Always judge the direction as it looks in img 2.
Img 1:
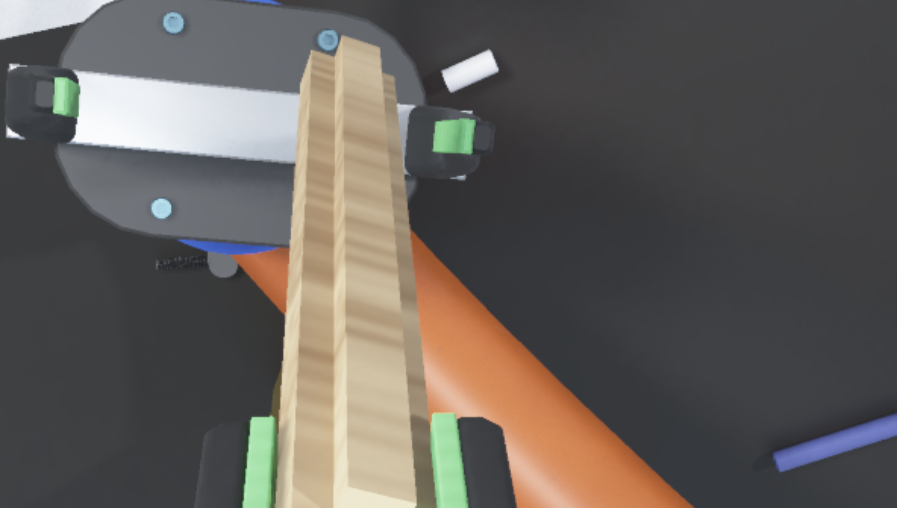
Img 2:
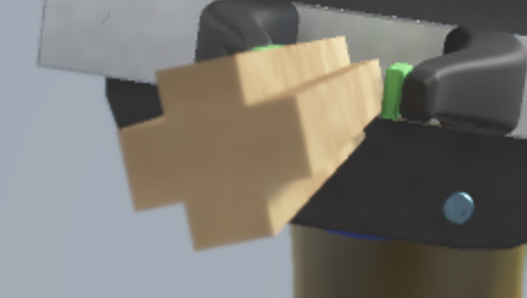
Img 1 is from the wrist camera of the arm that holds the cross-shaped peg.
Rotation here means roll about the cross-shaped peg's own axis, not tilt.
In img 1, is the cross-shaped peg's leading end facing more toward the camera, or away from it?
Away
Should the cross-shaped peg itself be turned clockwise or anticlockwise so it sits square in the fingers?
Clockwise
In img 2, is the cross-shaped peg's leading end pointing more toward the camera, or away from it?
Toward
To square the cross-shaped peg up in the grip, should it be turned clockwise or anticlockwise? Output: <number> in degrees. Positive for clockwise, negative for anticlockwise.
20
